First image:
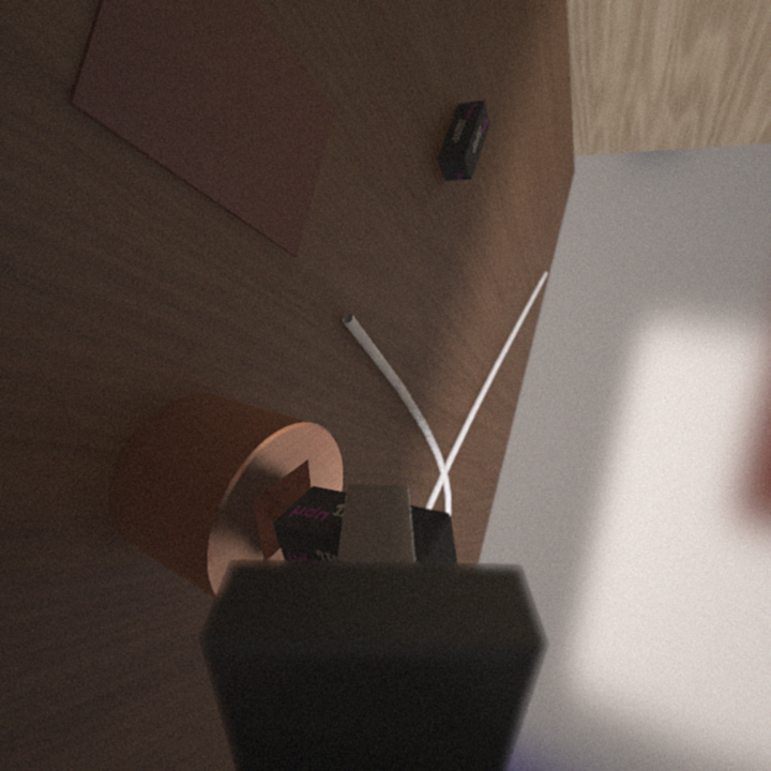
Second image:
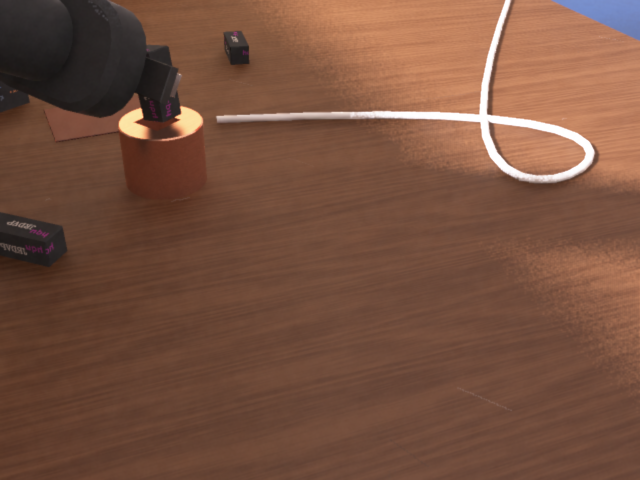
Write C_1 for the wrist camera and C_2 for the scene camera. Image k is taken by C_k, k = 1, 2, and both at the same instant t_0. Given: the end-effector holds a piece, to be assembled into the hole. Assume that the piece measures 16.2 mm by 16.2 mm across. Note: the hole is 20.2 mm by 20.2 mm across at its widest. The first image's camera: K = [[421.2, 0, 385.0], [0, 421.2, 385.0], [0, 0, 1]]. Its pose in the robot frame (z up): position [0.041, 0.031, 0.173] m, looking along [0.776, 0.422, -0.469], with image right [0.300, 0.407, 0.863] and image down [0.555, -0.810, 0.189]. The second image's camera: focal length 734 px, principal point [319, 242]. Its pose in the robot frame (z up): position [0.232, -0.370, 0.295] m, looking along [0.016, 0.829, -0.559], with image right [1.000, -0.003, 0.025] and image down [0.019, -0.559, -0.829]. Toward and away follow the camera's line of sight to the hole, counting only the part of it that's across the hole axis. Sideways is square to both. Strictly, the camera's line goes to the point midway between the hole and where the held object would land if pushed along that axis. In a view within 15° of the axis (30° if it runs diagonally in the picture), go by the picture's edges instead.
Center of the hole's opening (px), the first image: [286, 509]
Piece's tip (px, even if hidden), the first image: [299, 527]
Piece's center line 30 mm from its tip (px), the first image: [396, 554]
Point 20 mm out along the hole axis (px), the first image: [348, 536]
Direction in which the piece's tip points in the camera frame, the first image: [-0.86, -0.03, 0.51]
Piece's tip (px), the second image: [162, 117]
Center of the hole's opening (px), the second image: [157, 120]
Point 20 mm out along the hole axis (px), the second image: [153, 89]
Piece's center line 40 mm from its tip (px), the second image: [149, 51]
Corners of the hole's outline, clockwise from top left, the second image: [133, 122], [157, 111], [181, 119], [157, 131]
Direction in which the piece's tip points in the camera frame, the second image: [0.10, 0.88, 0.46]
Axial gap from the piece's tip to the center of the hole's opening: 3.5 mm
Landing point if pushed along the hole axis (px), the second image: [163, 122]
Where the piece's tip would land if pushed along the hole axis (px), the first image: [289, 523]
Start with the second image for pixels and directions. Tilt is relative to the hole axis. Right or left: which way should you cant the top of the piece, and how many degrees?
Right, 6 degrees
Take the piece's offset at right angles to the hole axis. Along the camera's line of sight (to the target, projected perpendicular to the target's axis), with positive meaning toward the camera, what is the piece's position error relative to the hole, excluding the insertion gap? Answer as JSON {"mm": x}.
{"mm": 3.4}
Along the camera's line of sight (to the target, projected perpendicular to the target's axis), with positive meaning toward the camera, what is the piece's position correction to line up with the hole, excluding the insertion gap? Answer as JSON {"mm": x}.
{"mm": -3.4}
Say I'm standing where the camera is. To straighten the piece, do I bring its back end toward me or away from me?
Toward
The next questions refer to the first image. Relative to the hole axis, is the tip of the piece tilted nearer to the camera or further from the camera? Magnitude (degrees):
Further, 7°
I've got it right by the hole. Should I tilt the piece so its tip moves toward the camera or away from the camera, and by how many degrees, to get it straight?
Tip toward the camera, 7°
